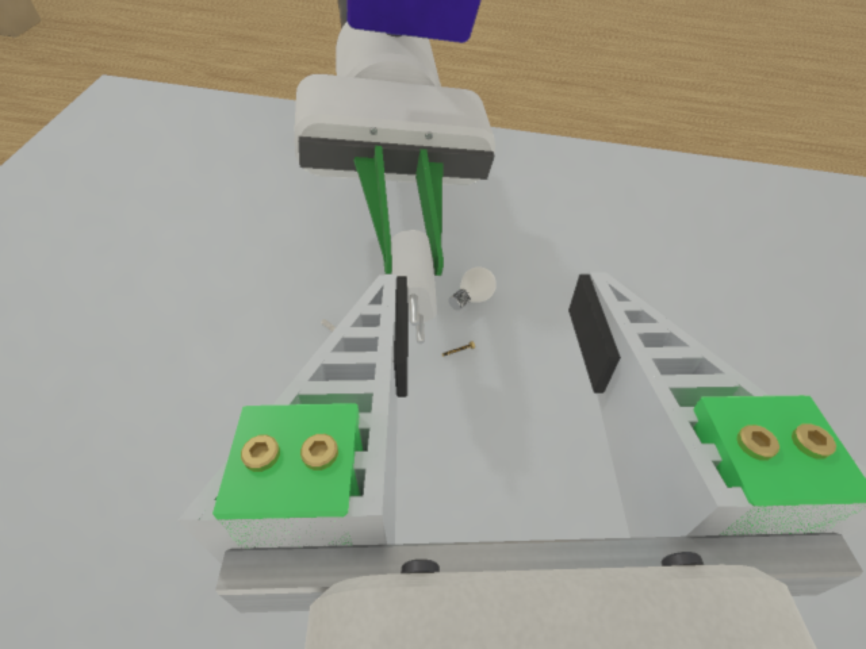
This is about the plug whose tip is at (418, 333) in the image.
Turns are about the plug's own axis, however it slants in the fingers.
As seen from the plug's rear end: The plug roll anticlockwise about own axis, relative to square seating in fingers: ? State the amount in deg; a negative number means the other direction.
-18
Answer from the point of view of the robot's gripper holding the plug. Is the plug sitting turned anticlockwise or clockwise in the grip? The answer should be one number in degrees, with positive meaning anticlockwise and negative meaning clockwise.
-18
